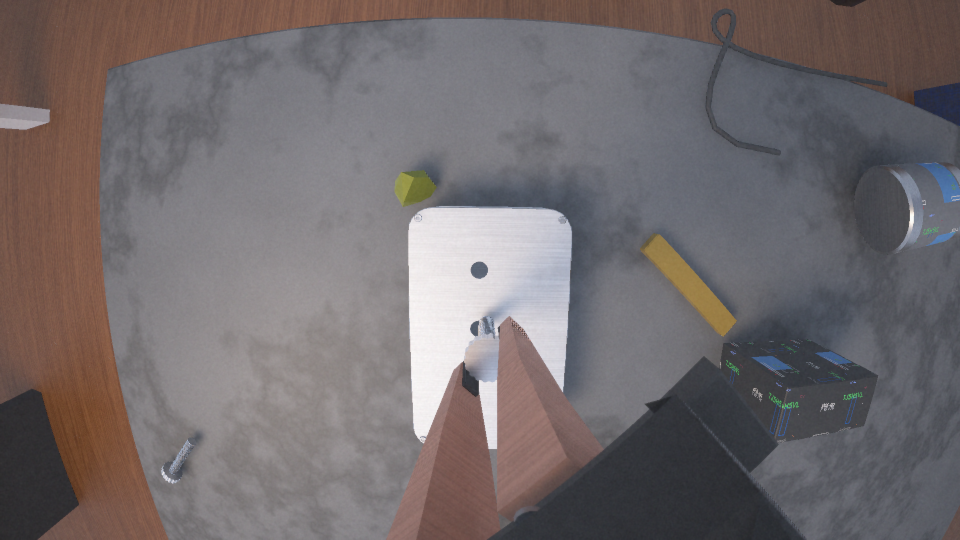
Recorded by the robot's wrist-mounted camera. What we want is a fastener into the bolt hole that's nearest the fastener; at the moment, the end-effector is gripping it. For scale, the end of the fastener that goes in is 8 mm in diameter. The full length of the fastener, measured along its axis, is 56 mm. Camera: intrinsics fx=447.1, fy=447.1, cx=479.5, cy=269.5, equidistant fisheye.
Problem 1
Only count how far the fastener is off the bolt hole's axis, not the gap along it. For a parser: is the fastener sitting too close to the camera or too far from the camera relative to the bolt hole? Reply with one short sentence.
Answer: It is too close to the camera.

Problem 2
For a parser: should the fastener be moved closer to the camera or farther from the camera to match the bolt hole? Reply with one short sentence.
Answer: It should be moved farther from the camera.

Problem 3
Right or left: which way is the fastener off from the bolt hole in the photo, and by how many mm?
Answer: Right, 3.7 mm

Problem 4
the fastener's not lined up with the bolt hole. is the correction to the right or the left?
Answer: to the left

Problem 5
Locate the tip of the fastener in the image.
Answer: x=486, y=322

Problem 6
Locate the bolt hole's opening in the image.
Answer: x=478, y=328

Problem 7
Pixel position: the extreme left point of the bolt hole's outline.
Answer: x=470, y=328

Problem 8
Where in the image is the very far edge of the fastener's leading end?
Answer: x=485, y=330

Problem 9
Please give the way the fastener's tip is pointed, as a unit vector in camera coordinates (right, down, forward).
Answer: [0.00, -0.15, 0.99]

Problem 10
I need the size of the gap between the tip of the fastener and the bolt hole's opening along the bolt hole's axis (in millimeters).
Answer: 3.3 mm

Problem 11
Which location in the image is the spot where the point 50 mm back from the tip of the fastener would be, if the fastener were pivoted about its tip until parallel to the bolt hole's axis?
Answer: x=484, y=356

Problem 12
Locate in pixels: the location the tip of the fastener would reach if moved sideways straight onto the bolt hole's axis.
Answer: x=478, y=330

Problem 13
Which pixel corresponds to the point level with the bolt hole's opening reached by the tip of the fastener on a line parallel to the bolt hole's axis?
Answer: x=486, y=321
